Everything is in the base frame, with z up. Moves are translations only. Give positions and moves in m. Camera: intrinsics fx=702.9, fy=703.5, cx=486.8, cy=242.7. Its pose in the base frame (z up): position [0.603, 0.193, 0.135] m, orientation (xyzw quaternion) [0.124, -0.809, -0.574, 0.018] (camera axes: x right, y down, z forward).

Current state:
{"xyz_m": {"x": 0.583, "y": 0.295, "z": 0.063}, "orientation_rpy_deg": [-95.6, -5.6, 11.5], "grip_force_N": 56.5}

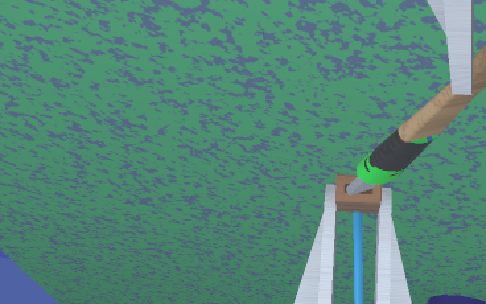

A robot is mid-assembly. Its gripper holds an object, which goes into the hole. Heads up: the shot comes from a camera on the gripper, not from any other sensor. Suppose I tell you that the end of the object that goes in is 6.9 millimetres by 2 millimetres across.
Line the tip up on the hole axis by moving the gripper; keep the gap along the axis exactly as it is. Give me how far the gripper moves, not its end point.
{"x": 0.000, "y": 0.000, "z": -0.001}
